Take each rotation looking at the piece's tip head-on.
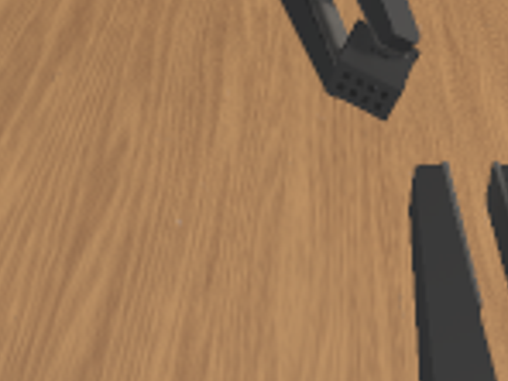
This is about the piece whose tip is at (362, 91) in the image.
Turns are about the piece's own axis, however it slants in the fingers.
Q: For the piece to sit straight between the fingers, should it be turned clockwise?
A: yes

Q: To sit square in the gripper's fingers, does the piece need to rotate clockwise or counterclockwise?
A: clockwise
